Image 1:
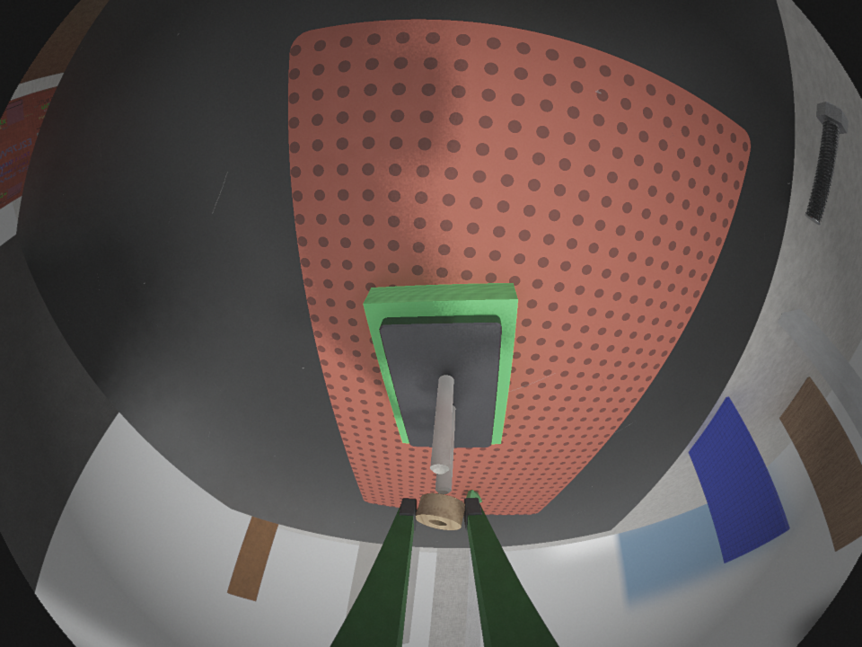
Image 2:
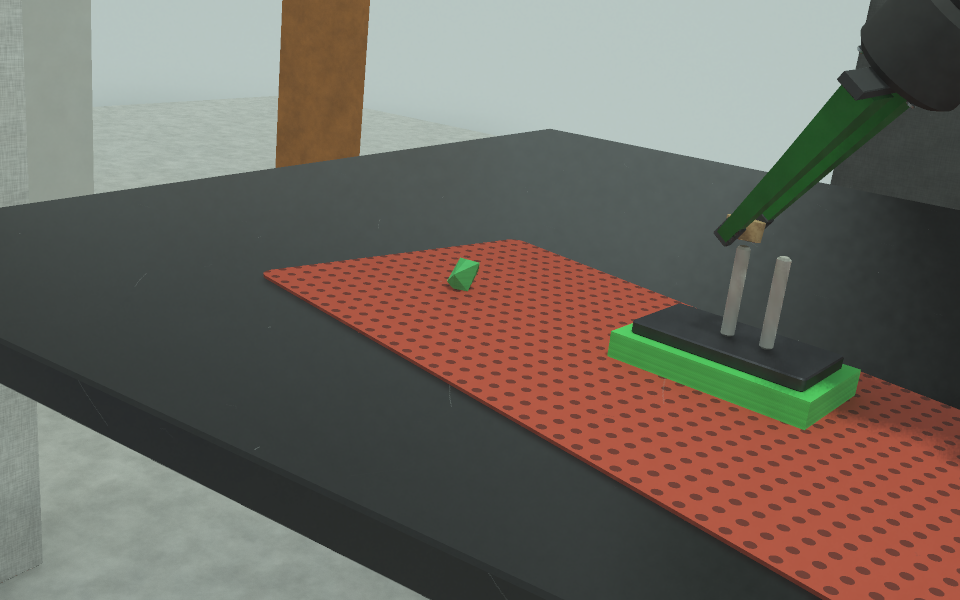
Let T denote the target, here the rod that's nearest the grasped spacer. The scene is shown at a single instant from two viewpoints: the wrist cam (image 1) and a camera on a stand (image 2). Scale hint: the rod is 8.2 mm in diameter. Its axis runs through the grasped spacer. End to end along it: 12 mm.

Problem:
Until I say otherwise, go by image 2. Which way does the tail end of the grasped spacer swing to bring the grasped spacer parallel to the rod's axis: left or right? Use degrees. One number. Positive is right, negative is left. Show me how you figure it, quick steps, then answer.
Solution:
Leading end at (741, 238)
10 mm back along its center line: (745, 221)
If it were straight, that would be at (744, 221)
The difference has a component of 1.3 px right
At about 1.78 px/mm, that's 1.3 / 1.78 = 0.7 mm
Its tail end leans asin(0.7 / 10) = 4° that way, so its leading end points left
Answer: -4
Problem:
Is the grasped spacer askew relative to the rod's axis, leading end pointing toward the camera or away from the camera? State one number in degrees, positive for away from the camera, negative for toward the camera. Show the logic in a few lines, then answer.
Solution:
If it were straight, the grasped spacer would be seen about 77° from end-on
It's seen about 85° from end-on
Its tail end leans 85 - 77 = 8° away from the camera, so its leading end points toward the camera
Answer: -8
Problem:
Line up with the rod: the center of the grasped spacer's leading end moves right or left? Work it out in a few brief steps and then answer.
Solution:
Leading end at (741, 238), rod at (744, 246)
Gap along the axis ≈ 4.2 mm
Pushed straight on, it lands at (739, 245)
Its miss has a component of 4.6 px left
Scale that way ≈ 1.77 px/mm
Offset = 4.6 / 1.77 = 2.6 mm
Answer: Right
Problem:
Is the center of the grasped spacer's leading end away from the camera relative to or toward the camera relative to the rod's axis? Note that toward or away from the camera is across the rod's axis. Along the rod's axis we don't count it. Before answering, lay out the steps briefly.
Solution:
Image 2: leading end at (741, 238), rod at (744, 246)
Image 1: leading end at (443, 501), rod at (443, 492)
Let g be the gap along the axis, d the offset away from image 2's camera, and s the offset to the right in image 2
s ≈ -2.6 mm
In image 2 it looks 4.3 mm out along the axis: 0.97 g + 0.23 d = 4.3
In image 1 it looks 0.3 mm across the axis (right is positive): -0.88 d - 0.48 s = 0.3
Solving: g = 4.2 mm, d = 1.1 mm
Answer: Away
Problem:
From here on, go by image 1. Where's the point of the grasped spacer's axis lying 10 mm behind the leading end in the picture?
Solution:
(438, 520)
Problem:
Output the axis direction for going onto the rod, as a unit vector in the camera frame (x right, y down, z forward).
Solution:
[0.08, -0.59, 0.80]
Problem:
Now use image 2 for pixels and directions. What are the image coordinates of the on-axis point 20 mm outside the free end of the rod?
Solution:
(750, 212)
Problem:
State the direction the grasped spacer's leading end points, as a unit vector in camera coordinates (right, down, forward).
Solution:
[-0.21, 0.96, 0.20]
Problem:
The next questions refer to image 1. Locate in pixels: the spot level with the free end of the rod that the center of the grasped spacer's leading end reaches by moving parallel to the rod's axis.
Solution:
(443, 494)
